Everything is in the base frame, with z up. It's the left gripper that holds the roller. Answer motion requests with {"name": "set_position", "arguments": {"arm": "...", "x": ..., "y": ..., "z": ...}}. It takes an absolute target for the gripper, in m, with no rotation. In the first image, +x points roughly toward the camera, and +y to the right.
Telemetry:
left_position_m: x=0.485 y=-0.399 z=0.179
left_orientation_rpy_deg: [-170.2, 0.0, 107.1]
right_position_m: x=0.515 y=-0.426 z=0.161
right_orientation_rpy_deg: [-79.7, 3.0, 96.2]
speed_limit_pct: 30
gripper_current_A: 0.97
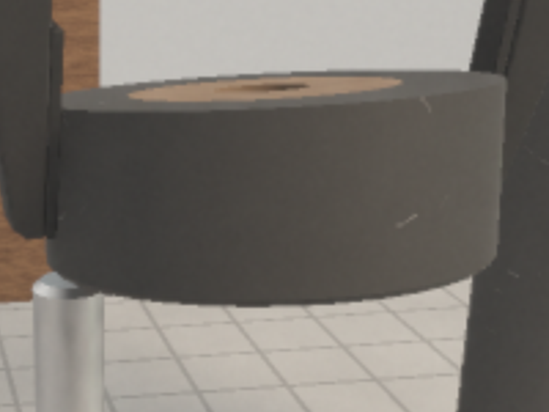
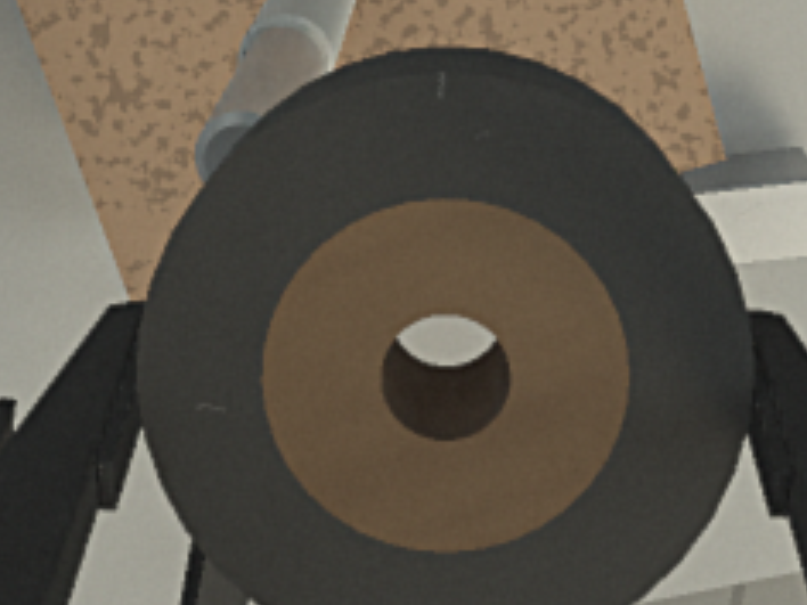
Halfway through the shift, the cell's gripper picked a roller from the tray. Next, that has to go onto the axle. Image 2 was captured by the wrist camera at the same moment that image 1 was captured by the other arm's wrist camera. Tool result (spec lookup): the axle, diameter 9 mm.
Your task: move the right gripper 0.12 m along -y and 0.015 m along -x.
{"name": "set_position", "arguments": {"arm": "right", "x": 0.500, "y": -0.546, "z": 0.161}}

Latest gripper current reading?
0.97 A

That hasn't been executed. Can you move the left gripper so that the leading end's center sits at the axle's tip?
{"name": "set_position", "arguments": {"arm": "left", "x": 0.478, "y": -0.421, "z": 0.174}}
